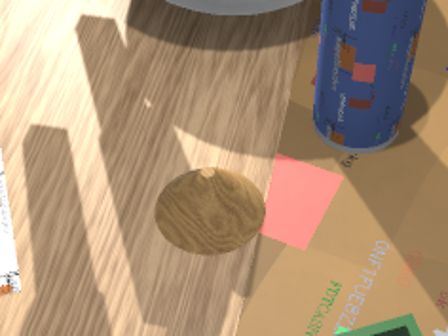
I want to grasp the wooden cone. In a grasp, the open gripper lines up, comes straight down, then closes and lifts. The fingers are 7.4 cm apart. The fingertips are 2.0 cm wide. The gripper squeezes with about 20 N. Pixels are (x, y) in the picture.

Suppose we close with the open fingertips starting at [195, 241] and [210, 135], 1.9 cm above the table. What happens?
It slips out of the fingers as they lift.
